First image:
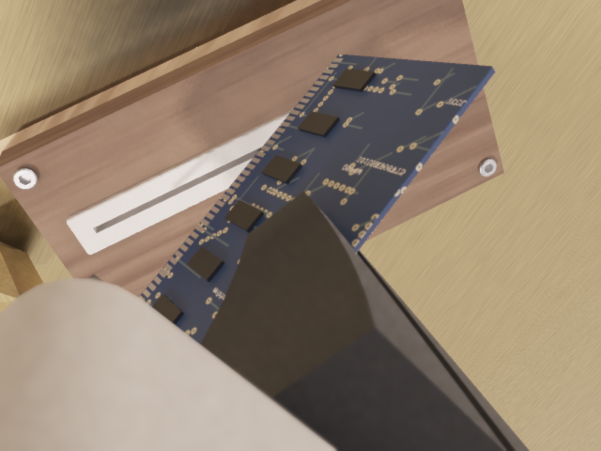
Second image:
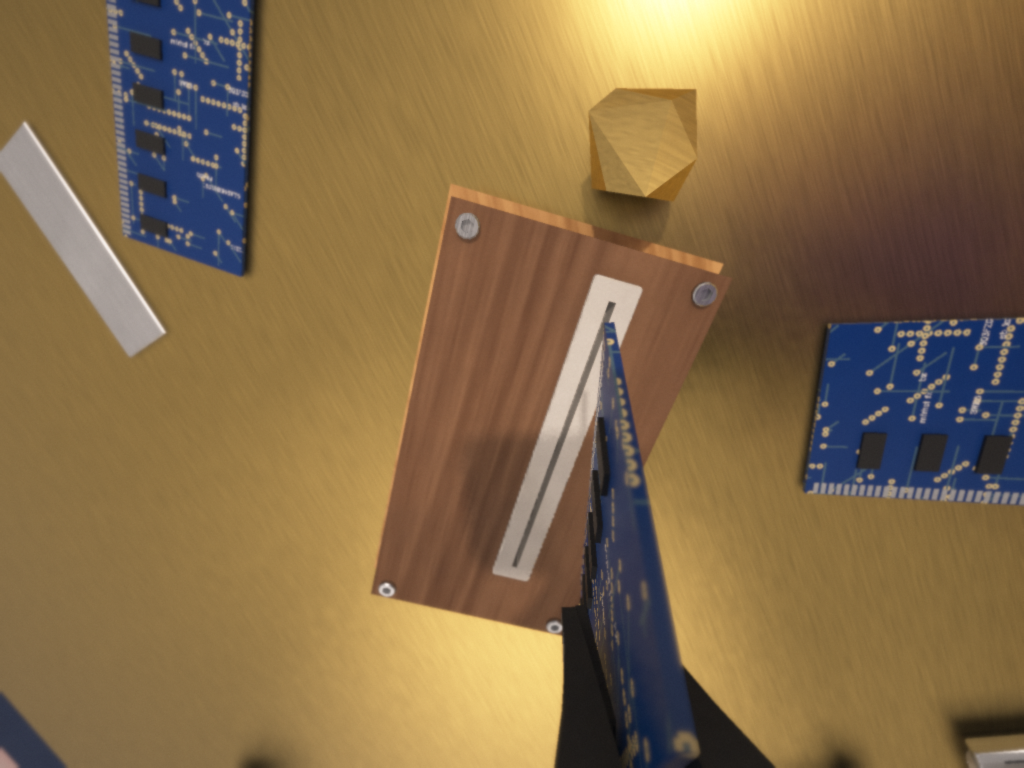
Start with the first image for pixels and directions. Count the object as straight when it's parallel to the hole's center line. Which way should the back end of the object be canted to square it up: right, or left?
It should be canted left.

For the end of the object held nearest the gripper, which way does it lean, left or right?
right

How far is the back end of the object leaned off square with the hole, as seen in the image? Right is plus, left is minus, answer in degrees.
19°

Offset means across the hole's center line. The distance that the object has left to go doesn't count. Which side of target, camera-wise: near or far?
Near.

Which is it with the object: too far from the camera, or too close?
Too close to the camera, 4.1 mm.

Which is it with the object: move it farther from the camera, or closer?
Move it farther from the camera, 4.1 mm.

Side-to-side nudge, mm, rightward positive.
7.1 mm

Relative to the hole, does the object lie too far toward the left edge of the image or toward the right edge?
It lies too far toward the left edge.

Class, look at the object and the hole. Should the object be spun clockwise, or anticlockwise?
clockwise

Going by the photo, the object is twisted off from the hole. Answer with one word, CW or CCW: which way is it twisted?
CCW

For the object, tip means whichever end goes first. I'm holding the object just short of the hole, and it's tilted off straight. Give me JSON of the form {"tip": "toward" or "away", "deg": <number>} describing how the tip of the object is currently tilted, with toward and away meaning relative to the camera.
{"tip": "away", "deg": 2}

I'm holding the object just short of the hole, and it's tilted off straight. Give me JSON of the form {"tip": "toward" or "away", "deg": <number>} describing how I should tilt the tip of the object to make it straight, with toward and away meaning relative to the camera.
{"tip": "toward", "deg": 2}

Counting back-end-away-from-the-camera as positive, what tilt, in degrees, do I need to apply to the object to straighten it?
2 degrees
